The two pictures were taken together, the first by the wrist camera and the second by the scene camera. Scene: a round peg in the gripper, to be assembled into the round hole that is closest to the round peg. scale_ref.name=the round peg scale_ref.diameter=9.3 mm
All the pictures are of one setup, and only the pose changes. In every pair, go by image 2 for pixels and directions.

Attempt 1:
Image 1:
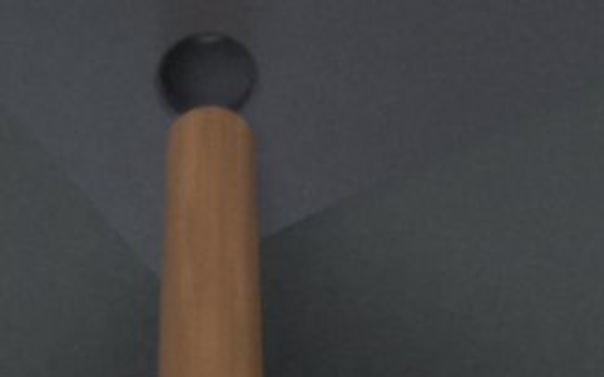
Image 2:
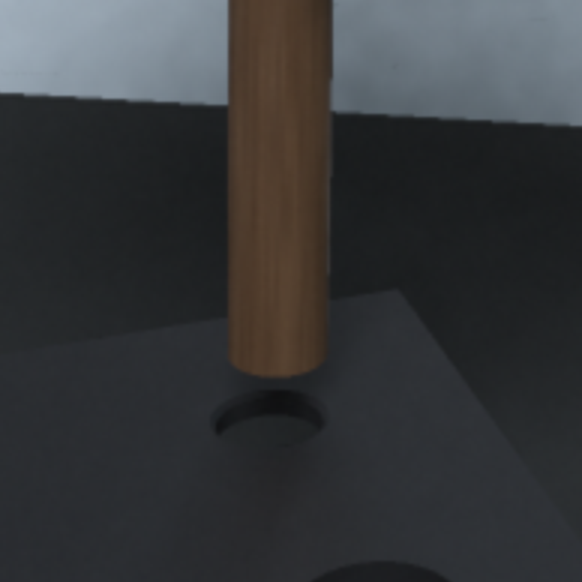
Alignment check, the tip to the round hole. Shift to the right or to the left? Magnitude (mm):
Left, 0.9 mm
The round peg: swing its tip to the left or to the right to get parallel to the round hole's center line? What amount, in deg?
Right, 1 degree
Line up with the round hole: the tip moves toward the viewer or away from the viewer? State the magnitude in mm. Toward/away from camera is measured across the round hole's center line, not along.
Toward, 3.7 mm
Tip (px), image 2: [277, 352]
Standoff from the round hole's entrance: 4.9 mm

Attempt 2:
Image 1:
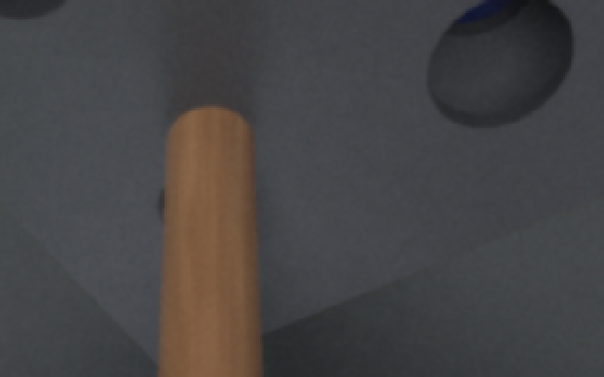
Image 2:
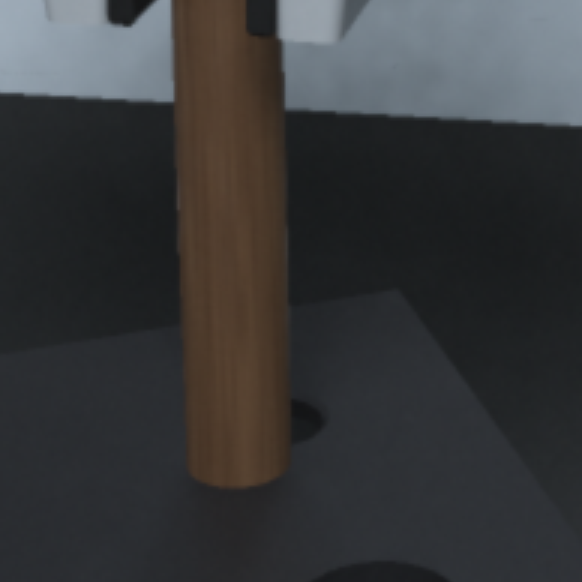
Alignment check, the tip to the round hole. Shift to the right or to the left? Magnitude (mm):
Right, 2.8 mm
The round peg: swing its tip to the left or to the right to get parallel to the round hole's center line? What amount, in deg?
0 degrees
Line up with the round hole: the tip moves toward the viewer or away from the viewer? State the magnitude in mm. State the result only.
Away, 7.7 mm
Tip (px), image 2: [239, 460]
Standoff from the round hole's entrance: 0.2 mm

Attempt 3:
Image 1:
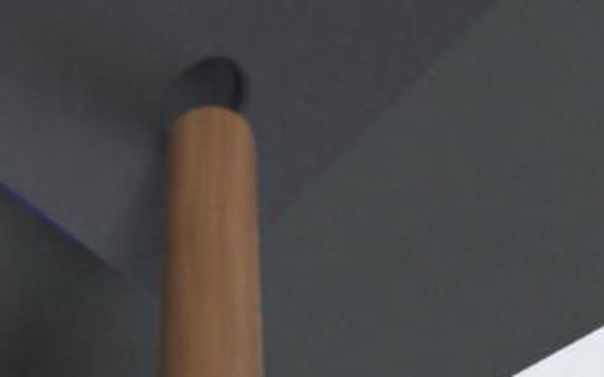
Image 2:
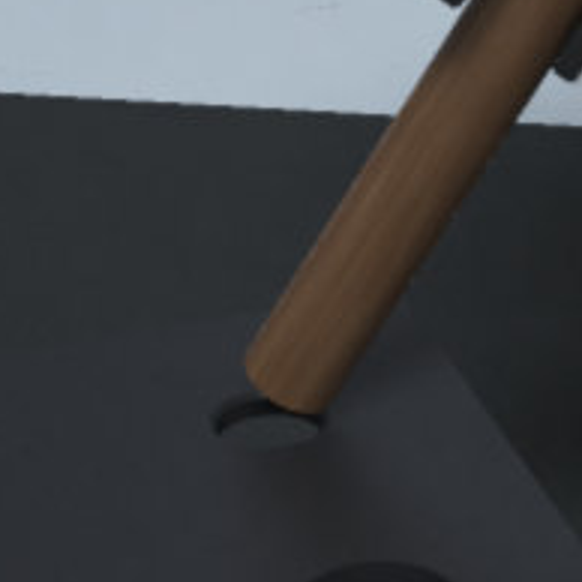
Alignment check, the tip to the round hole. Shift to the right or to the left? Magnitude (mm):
Left, 1.9 mm
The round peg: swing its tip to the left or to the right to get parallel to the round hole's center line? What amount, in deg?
Right, 28 degrees
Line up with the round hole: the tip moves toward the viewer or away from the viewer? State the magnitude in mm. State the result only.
Toward, 1.4 mm
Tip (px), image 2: [289, 377]
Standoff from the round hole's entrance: 3.4 mm

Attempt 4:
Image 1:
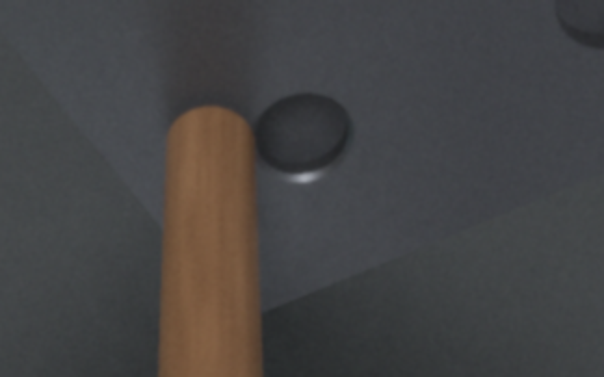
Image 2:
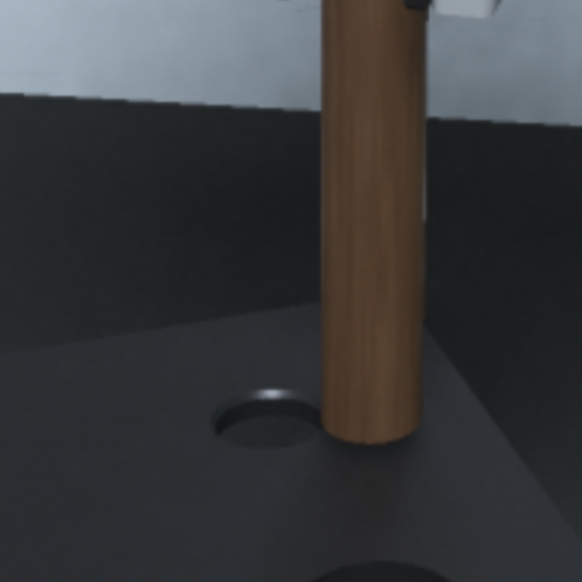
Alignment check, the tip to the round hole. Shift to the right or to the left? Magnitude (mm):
Left, 9.4 mm
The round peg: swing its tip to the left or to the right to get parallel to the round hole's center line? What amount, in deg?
Right, 1 degree
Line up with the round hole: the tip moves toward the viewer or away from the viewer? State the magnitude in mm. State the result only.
Away, 2.6 mm
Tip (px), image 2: [371, 416]
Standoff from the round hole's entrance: 1.2 mm

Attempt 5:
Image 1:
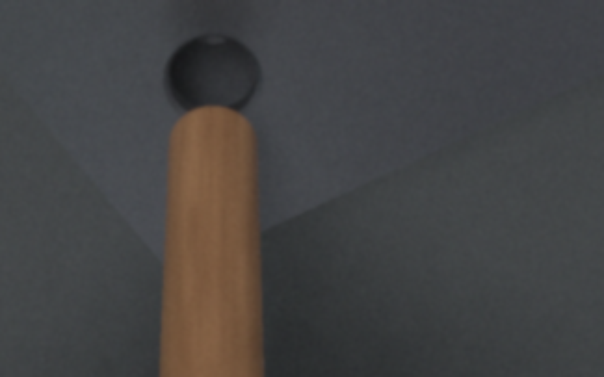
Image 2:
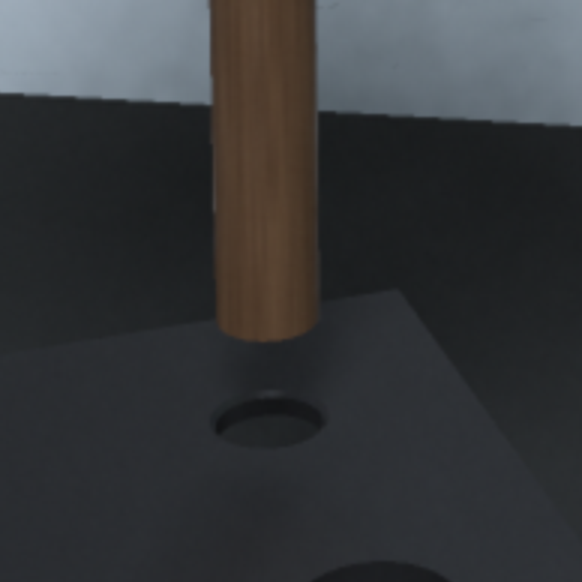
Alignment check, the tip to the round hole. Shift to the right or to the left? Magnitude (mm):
0.0 mm
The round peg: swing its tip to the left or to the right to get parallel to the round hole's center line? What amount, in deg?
0 degrees
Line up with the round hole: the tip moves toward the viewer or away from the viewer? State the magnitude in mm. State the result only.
Toward, 0.2 mm
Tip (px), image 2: [267, 317]
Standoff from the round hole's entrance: 10.5 mm

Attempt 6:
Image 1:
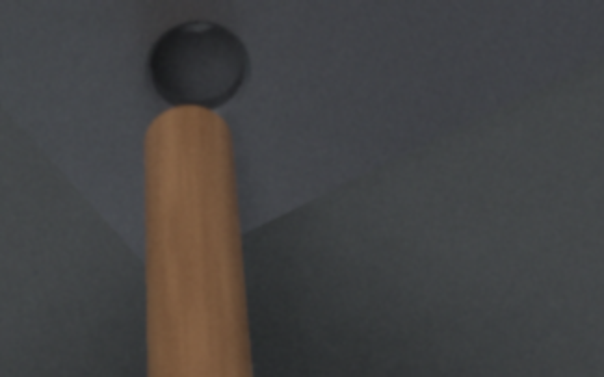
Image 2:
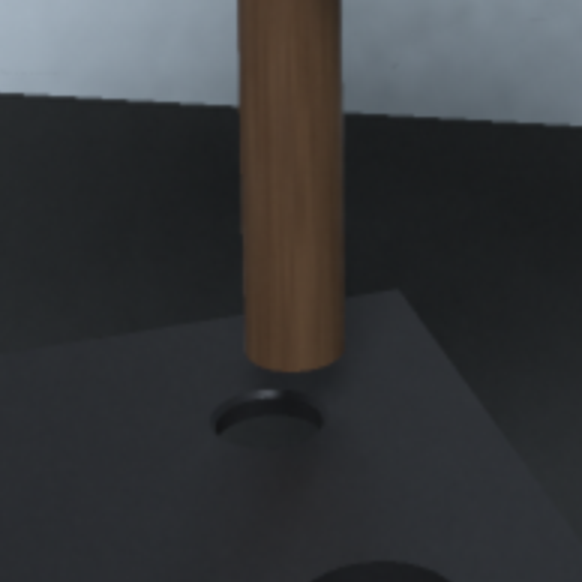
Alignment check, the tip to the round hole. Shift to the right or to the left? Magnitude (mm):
Left, 2.5 mm
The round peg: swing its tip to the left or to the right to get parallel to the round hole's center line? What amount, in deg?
0 degrees
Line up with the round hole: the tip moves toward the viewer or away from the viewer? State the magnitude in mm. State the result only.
Toward, 4.3 mm
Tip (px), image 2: [295, 347]
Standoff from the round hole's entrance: 5.0 mm
